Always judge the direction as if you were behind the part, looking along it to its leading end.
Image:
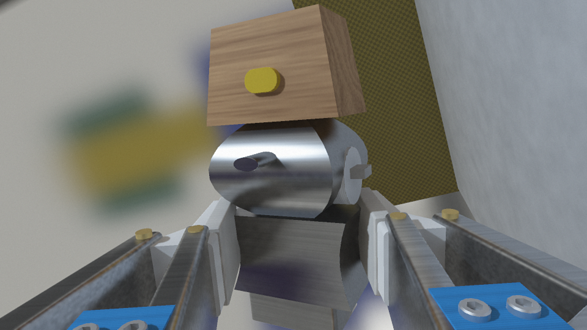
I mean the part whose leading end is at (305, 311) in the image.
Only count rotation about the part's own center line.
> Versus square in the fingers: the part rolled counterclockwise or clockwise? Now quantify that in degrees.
clockwise, 28 deg
